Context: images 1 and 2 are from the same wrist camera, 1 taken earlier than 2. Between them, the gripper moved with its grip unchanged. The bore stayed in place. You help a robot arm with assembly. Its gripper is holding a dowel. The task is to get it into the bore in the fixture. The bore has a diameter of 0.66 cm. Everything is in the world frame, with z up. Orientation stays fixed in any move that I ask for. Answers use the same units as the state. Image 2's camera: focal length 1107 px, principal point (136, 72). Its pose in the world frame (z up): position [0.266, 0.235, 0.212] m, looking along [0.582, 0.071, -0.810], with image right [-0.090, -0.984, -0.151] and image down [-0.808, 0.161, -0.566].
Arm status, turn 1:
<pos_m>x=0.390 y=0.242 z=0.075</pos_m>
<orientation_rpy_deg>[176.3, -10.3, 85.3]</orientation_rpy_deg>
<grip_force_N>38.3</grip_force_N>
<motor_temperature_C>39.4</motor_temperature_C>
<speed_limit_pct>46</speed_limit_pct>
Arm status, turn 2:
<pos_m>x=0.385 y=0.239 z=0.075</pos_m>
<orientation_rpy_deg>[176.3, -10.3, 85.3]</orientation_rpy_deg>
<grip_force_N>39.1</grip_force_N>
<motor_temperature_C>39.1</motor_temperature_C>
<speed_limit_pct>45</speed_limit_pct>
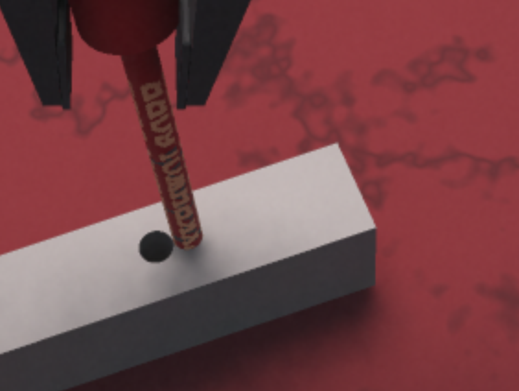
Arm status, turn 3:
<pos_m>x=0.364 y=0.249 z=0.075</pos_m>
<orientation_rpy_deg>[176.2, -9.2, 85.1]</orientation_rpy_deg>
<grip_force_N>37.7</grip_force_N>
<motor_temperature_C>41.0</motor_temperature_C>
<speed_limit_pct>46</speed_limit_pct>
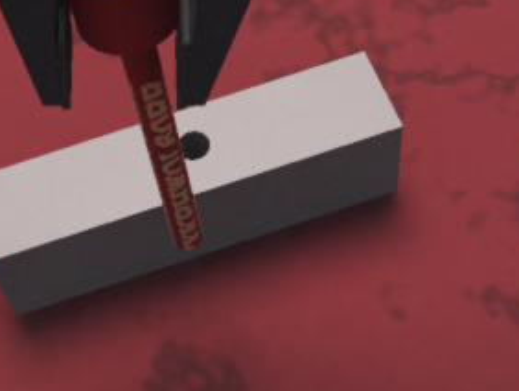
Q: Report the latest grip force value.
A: 37.7 N

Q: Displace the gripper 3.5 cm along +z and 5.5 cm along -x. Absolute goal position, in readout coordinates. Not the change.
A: x=0.309 y=0.249 z=0.110
